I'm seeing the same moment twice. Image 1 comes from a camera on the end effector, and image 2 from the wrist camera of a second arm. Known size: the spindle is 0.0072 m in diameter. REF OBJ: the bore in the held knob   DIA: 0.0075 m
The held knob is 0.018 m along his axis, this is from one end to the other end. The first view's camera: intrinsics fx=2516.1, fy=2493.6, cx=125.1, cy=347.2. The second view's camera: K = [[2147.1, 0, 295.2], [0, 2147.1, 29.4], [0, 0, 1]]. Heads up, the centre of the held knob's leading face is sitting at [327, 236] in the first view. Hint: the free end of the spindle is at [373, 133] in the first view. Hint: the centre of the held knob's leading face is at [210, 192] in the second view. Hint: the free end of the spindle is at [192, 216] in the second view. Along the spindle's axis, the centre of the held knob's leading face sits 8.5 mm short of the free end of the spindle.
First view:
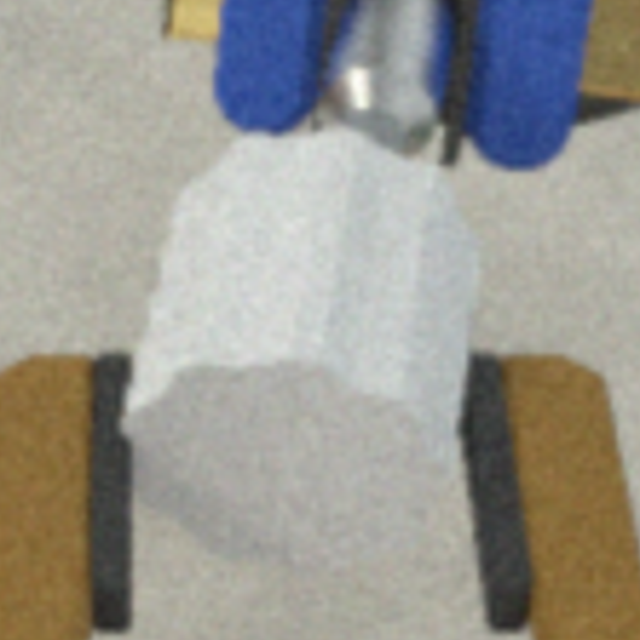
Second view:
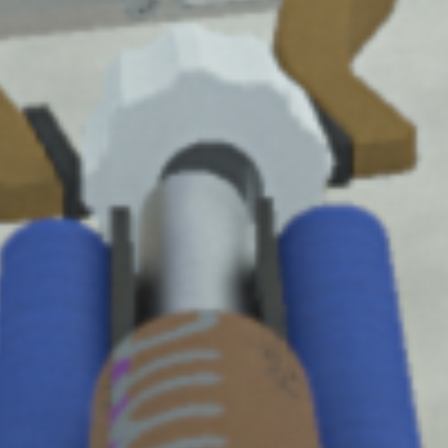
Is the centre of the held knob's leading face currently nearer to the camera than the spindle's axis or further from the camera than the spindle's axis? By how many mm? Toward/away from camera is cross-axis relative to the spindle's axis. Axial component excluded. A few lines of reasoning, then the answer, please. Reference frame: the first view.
The first view: leading end at [327, 236], spindle at [373, 133]
The second view: leading end at [210, 192], spindle at [192, 216]
Let g be the gap along the axis, d the offset away from the first view's camera, and s the offset to the right in the first view
s ≈ -1.2 mm
In the first view it looks 6.4 mm out along the axis: 0.64 g + 0.77 d = 6.4
In the second view it looks 1.6 mm out along the axis: 0.32 g - 0.94 d - 0.12 s = 1.6
Solving: g = 8.4 mm, d = 1.3 mm
Answer: Further, 1.3 mm
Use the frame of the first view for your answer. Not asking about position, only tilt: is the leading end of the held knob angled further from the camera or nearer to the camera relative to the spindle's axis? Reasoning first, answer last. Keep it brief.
If it were straight, the held knob would be seen about 42° from end-on
It's seen about 45° from end-on
Its tail end leans 45 - 42 = 3° further from the camera, so its leading end points nearer to the camera
Answer: Nearer
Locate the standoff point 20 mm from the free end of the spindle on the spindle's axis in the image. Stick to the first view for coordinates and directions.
[318, 361]
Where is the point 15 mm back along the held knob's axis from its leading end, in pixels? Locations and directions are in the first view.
[290, 428]
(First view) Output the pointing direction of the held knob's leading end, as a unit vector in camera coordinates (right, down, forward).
[0.19, -0.73, 0.66]
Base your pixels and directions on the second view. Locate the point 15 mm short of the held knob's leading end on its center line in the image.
[199, 143]
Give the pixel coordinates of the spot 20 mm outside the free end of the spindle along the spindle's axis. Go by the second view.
[188, 132]
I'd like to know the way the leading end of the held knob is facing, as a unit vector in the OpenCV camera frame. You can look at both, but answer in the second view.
[0.09, 0.18, -0.98]
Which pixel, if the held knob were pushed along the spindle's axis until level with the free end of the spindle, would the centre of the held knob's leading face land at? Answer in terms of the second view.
[213, 232]
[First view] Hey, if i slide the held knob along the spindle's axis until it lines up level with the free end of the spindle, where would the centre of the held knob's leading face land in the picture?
[350, 145]
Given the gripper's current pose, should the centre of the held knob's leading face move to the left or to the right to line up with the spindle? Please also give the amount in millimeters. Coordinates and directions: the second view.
Left, 1.3 mm
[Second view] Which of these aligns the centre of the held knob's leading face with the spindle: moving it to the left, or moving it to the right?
Left
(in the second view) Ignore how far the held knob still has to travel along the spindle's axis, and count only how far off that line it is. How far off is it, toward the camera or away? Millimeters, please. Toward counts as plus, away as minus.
-1.2 mm
